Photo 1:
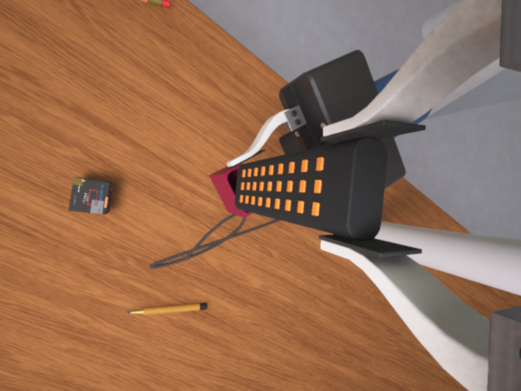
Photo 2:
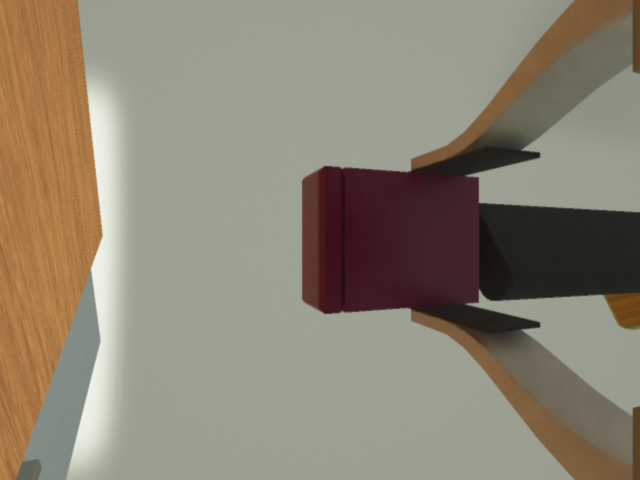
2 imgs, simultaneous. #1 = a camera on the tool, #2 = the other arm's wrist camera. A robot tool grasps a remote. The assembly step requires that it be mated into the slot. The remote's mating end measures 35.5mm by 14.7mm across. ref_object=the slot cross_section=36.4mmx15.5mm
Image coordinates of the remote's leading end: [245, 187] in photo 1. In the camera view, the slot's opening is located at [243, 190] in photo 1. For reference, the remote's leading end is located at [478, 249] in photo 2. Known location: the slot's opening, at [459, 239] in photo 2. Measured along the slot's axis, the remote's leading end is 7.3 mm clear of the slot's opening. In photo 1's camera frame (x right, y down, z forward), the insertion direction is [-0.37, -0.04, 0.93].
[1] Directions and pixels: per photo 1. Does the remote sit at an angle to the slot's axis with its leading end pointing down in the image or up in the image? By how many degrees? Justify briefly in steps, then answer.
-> Leading end at [245, 187]
50 mm back along its center line: [271, 187]
If it were straight, that would be at [271, 188]
The difference has a component of 0.9 px up in the image
At about 1.66 px/mm, that's 0.9 / 1.66 = 0.5 mm
Its tail end leans asin(0.5 / 50) = 1° that way, so its leading end points down in the image
=> 1 deg down
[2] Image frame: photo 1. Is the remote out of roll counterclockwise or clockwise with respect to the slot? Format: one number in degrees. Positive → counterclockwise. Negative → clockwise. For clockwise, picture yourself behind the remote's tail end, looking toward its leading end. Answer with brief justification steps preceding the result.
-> Across its leading end, its midline runs from [243, 209] to [247, 164]
Matched to the slot, that would run from [255, 206] to [235, 166]
So it's rolled about 34° clockwise
=> -34
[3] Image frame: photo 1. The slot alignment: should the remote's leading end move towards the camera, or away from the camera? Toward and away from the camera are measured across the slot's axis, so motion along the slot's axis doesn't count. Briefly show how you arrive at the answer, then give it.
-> Photo 1: leading end at [245, 187], slot at [243, 190]
Photo 2: leading end at [478, 249], slot at [459, 239]
Let g be the gap along the axis, d the offset away from photo 1's camera, and s the offset downward in photo 1
s ≈ -3.0 mm
In photo 1 it looks 1.1 mm out along the axis: 0.32 g + 0.95 d + 0.02 s = 1.1
In photo 2 it looks 5.9 mm out along the axis: 0.76 g + 0.56 d - 0.34 s = 5.9
Solving: g = 7.3 mm, d = -1.3 mm
=> Away
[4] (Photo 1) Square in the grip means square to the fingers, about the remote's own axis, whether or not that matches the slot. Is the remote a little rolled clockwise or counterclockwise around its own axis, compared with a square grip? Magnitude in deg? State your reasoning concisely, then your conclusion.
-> Across its leading end, its midline runs from [243, 209] to [247, 164]
Square in the fingers, that would run from [244, 209] to [245, 164]
So it's rolled about 5° clockwise
=> 5 deg clockwise
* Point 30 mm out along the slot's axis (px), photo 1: [257, 192]
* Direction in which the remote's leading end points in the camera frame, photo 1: [-0.37, -0.03, 0.93]
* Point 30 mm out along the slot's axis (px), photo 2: [526, 239]
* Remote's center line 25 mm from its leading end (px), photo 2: [533, 249]
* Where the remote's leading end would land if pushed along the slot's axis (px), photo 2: [460, 249]
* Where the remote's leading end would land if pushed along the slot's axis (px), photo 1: [242, 187]
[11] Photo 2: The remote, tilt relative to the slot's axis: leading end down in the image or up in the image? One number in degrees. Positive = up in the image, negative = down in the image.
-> 1
